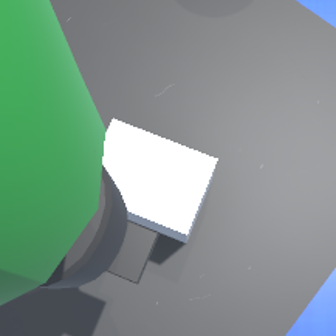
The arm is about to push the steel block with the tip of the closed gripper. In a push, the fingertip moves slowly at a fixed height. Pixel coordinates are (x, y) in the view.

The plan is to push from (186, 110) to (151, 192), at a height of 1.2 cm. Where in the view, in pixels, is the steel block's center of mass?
(151, 184)

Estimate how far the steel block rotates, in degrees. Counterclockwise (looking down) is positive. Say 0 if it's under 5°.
0
